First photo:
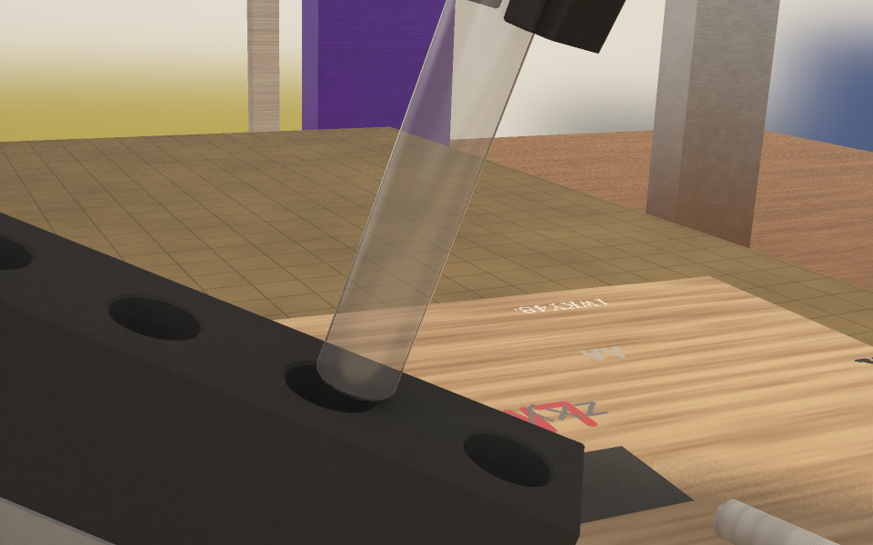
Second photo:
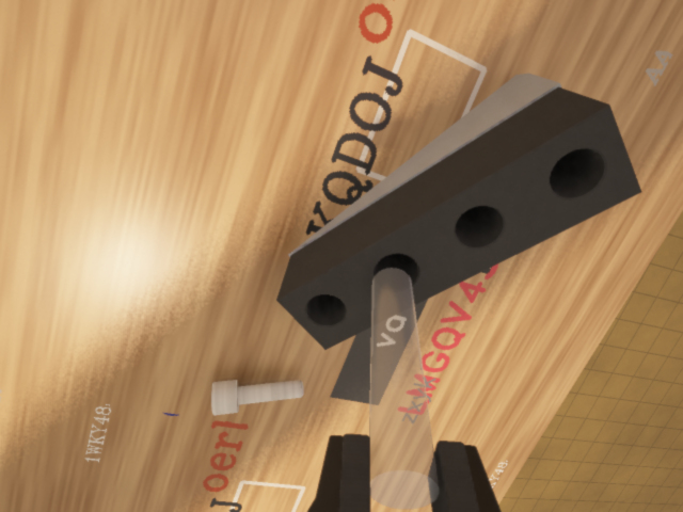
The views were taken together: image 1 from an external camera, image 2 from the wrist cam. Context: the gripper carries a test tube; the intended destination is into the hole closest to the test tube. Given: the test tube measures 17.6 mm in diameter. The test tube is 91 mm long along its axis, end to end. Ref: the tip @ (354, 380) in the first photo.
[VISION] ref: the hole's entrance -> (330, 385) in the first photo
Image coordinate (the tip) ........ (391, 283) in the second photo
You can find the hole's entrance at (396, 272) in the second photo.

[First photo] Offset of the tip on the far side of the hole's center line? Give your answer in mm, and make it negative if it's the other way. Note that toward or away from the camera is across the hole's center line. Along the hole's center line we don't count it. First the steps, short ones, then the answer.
The first photo: tip at (354, 380), hole at (330, 385)
The second photo: tip at (391, 283), hole at (396, 272)
Let g be the gap along the axis, d the offset away from the first photo's camera, and s the offset to the right in the first photo
s ≈ 4.4 mm
In the first photo it looks 2.7 mm out along the axis: 0.9 g + 0.44 d = 2.7
In the second photo it looks -2.8 mm across the axis (right is positive): 0.53 d - 0.85 s = -2.8
Solving: g = 2.1 mm, d = 1.8 mm
Answer: 1.8
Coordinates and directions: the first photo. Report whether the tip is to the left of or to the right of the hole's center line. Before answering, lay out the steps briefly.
Tip at (354, 380), hole at (330, 385)
Gap along the axis ≈ 2.2 mm
Pushed straight in, it lands at (351, 389)
Its miss has a component of 20.9 px right
Scale that way ≈ 4.75 px/mm
Offset = 20.9 / 4.75 = 4.4 mm
Answer: right
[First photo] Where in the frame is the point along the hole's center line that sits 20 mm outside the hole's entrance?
(360, 301)
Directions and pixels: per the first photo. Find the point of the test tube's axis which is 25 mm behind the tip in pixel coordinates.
(393, 276)
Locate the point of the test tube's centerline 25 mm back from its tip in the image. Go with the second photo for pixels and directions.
(393, 319)
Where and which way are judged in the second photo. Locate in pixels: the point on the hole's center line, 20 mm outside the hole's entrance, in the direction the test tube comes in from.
(400, 300)
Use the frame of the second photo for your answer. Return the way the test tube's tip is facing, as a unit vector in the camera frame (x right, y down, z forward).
[0.08, -0.51, 0.86]
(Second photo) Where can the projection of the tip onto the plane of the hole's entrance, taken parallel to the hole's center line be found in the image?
(391, 280)
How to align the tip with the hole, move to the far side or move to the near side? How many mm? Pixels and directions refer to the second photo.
3.9 mm to the near side
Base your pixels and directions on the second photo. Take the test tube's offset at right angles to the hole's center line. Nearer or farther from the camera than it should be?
farther
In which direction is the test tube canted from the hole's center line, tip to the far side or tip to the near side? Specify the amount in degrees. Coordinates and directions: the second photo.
1 deg to the far side
